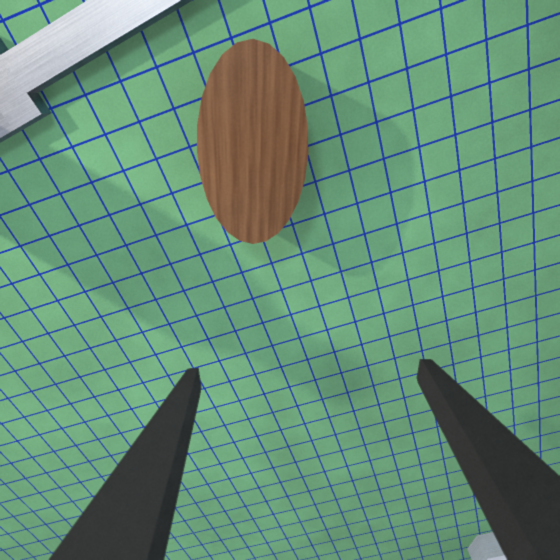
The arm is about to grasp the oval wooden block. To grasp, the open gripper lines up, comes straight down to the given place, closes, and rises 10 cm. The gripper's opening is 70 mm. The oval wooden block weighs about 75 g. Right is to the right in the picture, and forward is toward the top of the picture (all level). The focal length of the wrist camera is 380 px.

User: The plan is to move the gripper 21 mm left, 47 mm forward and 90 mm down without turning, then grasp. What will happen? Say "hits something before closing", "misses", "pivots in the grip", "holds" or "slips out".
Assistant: holds
